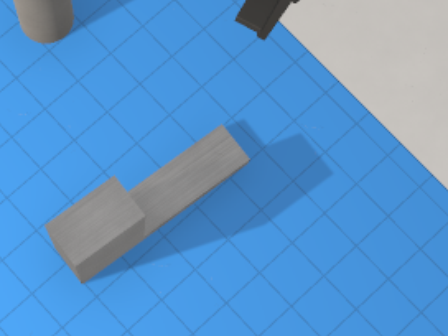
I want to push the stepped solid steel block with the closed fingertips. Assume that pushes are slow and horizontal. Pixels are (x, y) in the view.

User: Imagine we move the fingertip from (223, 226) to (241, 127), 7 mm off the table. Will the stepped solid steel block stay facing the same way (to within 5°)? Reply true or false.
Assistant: false
